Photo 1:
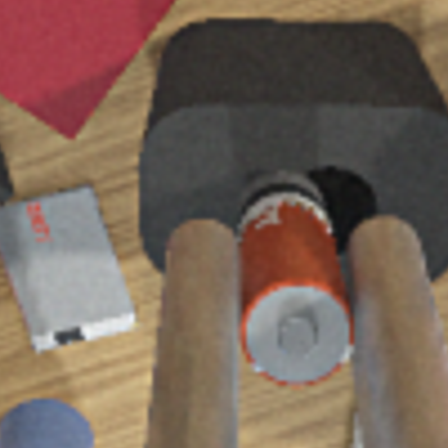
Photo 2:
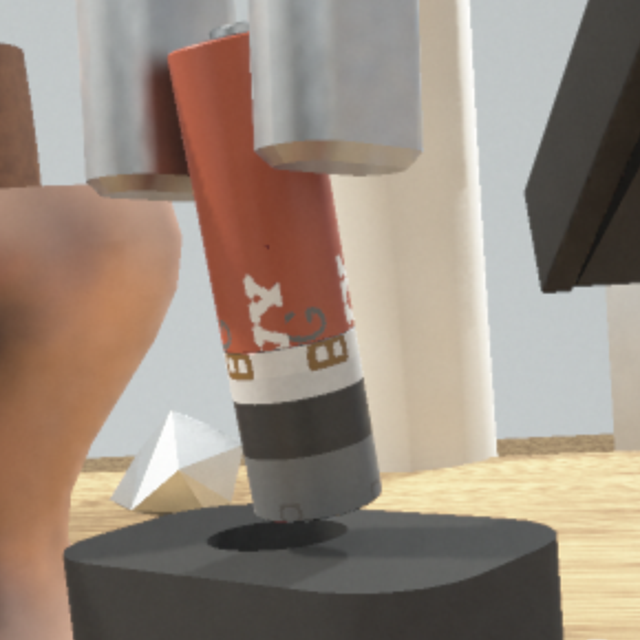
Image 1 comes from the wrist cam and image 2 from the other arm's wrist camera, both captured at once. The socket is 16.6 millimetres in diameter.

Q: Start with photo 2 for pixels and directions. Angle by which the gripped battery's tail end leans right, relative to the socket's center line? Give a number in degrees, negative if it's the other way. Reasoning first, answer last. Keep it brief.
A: Tip at (318, 503)
50 mm back along its center line: (234, 38)
If it were straight, that would be at (274, 36)
The difference has a component of 39.7 px left
At about 9.74 px/mm, that's 39.7 / 9.74 = 4.1 mm
Its tail end leans asin(4.1 / 50) = 5° that way, so its tip points right
=> -5

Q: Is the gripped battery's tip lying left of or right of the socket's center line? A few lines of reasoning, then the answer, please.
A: Tip at (318, 503), socket at (276, 534)
Gap along the axis ≈ 4.5 mm
Pushed straight in, it lands at (322, 543)
Its miss has a component of 44.3 px right
Scale that way ≈ 8.8 px/mm
Offset = 44.3 / 8.8 = 5.0 mm
=> Right

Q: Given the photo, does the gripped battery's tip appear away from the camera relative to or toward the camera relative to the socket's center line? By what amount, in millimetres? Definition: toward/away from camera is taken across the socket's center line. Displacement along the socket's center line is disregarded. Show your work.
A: Photo 2: tip at (318, 503), socket at (276, 534)
Photo 1: tip at (281, 211), socket at (329, 211)
Let g be the gap along the axis, d the offset away from photo 2's camera, and s the offset to the right in photo 2
s ≈ 5.0 mm
In photo 2 it looks 3.0 mm out along the axis: 0.98 g + 0.21 d = 3.0
In photo 1 it looks -1.3 mm out along the axis: 0.42 g + 0.79 d + 0.45 s = -1.3
Solving: g = 4.5 mm, d = -6.9 mm
=> Toward, 6.9 mm

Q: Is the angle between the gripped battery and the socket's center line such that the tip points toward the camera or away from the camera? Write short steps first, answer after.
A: If it were straight, the gripped battery would be seen about 79° from end-on
It's seen about 74° from end-on
Its tail end leans 79 - 74 = 5° toward the camera, so its tip points away from the camera
=> Away
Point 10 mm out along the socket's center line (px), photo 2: (268, 450)
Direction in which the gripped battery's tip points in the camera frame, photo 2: [0.20, 0.95, 0.24]
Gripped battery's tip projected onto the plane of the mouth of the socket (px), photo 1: (280, 200)

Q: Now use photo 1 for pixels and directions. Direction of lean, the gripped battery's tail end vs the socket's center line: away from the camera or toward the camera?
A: Toward

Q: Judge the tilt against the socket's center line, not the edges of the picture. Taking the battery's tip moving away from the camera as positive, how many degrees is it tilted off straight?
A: 7°
